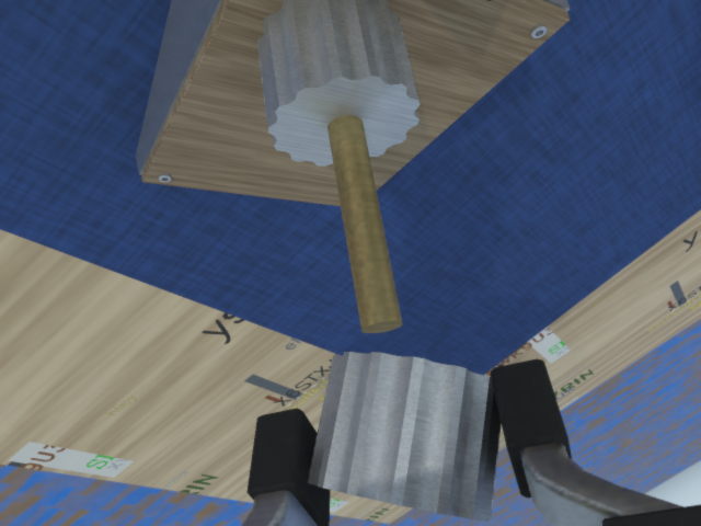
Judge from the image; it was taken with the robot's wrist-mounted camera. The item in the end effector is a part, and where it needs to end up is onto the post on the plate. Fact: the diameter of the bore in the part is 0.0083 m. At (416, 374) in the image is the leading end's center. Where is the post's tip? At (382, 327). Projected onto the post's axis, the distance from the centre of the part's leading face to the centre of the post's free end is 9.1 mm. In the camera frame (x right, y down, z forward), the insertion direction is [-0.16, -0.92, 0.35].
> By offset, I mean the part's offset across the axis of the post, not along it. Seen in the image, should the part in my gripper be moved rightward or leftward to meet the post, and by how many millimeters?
Leftward, 5.0 mm
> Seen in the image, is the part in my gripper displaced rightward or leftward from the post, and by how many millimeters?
Rightward, 5.0 mm
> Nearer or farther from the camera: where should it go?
nearer
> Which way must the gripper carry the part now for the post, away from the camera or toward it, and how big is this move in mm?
Toward the camera, 5.8 mm.
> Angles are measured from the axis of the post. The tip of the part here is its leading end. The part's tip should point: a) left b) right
a
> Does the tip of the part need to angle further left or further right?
Further left
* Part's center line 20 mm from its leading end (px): (400, 480)
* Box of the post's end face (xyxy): [361, 321, 402, 333]
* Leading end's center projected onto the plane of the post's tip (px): (408, 329)
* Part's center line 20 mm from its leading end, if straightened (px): (438, 480)
